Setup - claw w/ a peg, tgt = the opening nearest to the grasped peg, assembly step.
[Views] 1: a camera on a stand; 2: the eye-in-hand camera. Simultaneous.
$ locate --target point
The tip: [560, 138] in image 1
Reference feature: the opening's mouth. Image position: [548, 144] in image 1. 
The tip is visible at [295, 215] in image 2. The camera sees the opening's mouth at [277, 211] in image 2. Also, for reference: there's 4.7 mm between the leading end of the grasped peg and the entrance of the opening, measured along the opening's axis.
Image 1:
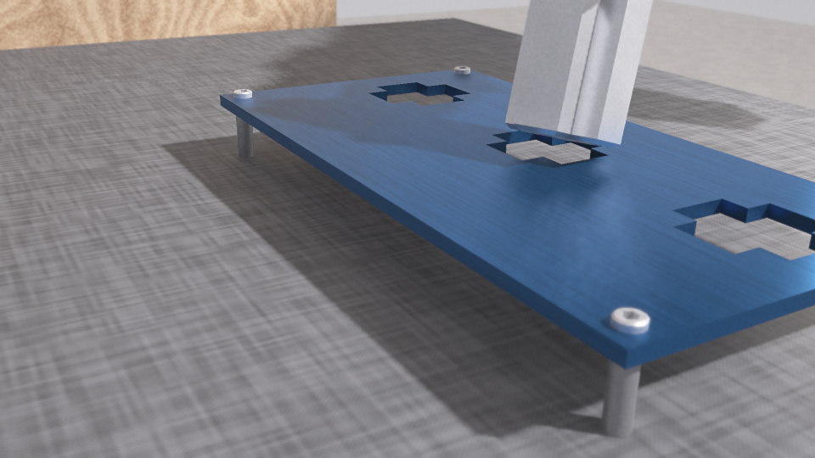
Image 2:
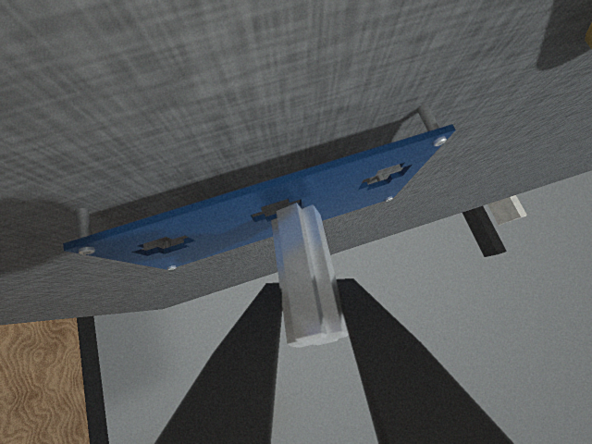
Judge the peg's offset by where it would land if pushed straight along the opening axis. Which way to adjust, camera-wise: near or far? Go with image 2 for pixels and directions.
Near.
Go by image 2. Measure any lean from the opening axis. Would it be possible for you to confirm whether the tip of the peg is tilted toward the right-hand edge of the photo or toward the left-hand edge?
It is tilted toward the right-hand edge.
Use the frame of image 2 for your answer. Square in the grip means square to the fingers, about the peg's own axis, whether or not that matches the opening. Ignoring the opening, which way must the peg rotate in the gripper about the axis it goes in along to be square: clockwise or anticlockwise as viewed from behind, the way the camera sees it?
clockwise
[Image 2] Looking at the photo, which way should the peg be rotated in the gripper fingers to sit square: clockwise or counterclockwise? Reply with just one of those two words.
clockwise
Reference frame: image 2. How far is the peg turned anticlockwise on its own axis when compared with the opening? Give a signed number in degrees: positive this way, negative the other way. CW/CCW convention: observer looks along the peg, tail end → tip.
+18
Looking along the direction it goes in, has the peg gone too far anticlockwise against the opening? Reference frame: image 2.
Yes
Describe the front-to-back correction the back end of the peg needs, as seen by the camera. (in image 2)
Leaning away from the camera
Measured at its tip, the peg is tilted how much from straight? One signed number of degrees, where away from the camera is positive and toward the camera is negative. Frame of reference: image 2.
+17°
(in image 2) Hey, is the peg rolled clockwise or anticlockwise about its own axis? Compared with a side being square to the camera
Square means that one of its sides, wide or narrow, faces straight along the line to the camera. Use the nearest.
anticlockwise
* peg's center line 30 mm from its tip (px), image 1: [587, 15]
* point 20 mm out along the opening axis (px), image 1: [554, 67]
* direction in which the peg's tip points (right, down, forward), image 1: [-0.19, 0.97, 0.13]
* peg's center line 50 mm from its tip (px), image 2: [311, 302]
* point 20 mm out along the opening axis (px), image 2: [287, 244]
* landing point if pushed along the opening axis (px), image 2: [293, 208]
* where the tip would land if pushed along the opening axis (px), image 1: [559, 156]
